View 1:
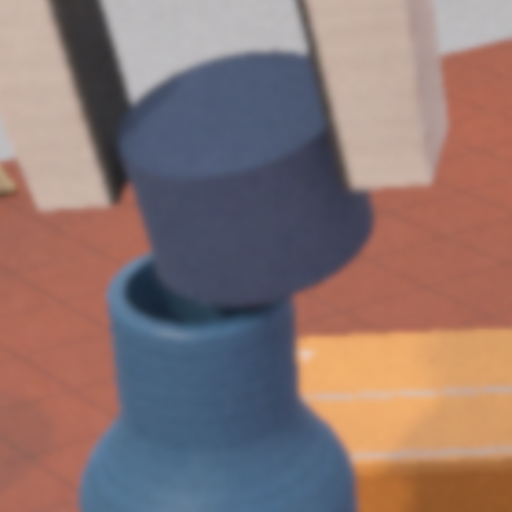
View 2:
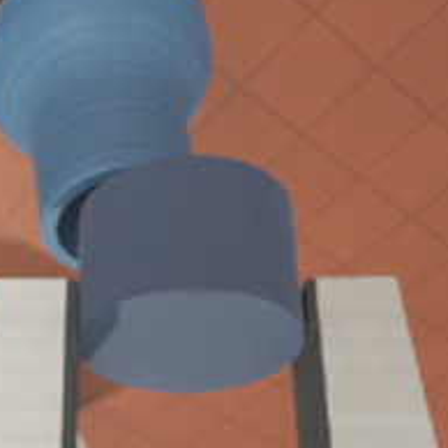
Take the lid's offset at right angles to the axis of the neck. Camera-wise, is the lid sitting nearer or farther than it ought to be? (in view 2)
nearer
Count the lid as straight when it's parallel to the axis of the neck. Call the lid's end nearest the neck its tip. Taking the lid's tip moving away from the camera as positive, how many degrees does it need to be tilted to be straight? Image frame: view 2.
5°
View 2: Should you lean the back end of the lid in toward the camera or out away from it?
toward
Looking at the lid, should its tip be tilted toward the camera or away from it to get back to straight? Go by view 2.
away
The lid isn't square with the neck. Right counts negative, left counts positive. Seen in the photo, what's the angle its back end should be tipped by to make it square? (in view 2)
-9°
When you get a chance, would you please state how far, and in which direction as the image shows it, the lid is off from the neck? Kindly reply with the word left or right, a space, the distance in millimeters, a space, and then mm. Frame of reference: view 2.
right 6.4 mm
